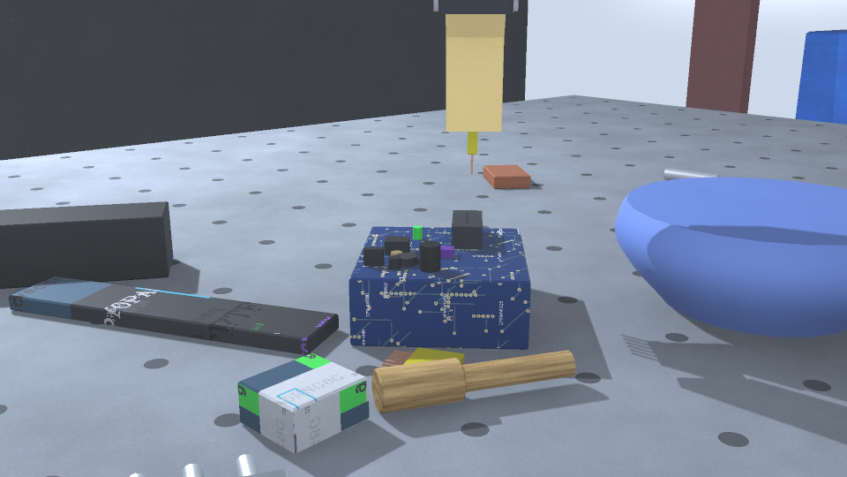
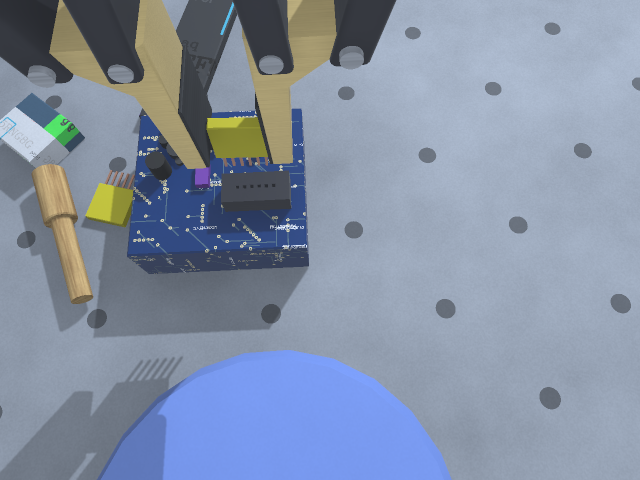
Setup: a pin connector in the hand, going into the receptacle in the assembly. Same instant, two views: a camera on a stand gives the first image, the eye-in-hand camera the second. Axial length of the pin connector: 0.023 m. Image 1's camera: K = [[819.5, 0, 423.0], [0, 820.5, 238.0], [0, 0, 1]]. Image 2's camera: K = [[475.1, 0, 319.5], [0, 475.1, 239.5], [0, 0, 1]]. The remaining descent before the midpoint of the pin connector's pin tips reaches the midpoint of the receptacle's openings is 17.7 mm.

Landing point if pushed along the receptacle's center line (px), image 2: (254, 189)
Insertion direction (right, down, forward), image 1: [0.00, 0.96, 0.28]
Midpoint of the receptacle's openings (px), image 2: (255, 186)
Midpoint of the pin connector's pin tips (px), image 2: (246, 164)

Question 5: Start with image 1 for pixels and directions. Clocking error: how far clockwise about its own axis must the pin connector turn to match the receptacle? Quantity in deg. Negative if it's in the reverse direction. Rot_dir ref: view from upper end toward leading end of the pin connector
0

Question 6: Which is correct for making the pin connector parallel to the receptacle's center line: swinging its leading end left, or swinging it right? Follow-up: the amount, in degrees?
0°
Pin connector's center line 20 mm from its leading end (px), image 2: (238, 129)

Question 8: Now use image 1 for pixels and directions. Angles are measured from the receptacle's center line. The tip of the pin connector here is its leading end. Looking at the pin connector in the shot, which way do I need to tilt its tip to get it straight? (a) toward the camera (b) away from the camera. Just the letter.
b

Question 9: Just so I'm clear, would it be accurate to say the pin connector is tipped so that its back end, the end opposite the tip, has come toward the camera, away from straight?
No
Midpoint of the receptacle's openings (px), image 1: (467, 218)
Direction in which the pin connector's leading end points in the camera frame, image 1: [-0.01, 0.97, 0.24]
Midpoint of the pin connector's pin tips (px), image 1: (471, 171)
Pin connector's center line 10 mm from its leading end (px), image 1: (472, 144)
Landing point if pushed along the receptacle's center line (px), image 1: (471, 218)

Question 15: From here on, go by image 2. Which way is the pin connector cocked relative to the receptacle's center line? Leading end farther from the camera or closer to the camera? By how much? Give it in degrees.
Farther, 1°

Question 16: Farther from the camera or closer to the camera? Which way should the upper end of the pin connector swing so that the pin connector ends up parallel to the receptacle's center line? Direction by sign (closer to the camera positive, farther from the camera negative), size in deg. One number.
-1

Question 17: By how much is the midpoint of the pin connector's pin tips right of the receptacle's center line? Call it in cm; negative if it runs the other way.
-0.1

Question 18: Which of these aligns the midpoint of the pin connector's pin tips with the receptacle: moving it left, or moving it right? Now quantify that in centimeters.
Right, 0.1 cm
